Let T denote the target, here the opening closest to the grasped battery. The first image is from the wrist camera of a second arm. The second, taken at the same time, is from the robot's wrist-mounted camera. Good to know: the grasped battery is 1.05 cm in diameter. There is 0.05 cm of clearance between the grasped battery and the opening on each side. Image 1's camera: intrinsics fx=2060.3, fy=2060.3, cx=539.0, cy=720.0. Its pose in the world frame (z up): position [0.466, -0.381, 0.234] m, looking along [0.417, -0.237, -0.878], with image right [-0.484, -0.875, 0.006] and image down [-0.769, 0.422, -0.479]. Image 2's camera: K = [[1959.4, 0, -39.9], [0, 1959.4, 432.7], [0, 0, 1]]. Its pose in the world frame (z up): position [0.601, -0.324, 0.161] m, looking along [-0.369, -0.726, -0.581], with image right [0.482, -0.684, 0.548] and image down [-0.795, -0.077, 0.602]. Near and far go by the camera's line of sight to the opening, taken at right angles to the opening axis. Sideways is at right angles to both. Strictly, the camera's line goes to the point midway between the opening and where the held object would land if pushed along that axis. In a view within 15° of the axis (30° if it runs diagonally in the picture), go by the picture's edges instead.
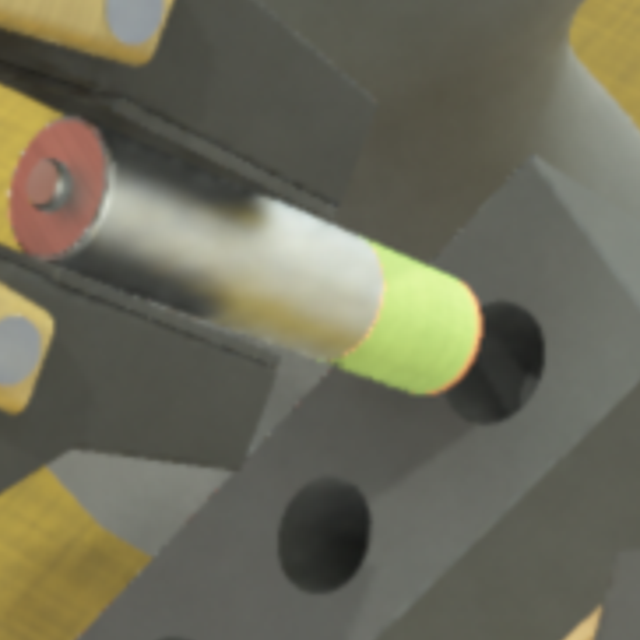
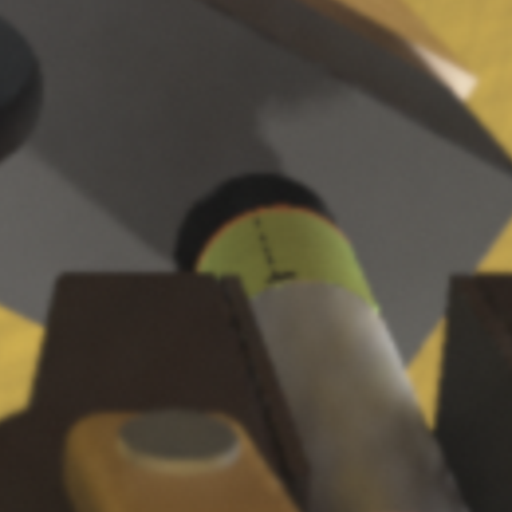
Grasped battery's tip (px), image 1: (433, 336)
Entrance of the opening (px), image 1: (492, 363)
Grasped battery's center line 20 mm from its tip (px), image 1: (283, 277)
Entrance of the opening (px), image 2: (256, 252)
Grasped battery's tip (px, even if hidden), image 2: (275, 282)
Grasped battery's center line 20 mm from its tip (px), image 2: (316, 407)
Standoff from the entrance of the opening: 8 mm
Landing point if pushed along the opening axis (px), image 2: (258, 241)
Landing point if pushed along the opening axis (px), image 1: (486, 359)
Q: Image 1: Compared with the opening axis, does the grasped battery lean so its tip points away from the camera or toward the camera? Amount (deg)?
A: 0.1° toward
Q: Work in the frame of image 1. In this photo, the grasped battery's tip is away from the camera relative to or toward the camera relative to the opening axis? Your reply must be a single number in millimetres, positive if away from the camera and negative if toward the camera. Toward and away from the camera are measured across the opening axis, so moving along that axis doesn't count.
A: 1
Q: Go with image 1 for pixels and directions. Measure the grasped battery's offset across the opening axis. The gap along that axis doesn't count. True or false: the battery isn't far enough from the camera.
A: False
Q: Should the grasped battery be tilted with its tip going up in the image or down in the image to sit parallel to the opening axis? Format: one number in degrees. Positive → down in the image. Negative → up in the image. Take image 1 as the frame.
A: 1.9
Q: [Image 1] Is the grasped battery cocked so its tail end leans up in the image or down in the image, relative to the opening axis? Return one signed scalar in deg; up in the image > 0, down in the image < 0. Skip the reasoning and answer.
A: -1.9
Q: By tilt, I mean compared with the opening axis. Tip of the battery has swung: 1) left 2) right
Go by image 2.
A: 2
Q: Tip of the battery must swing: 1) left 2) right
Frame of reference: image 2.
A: 1
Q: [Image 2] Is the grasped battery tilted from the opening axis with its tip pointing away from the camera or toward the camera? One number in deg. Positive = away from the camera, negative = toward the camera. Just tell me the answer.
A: 0.9
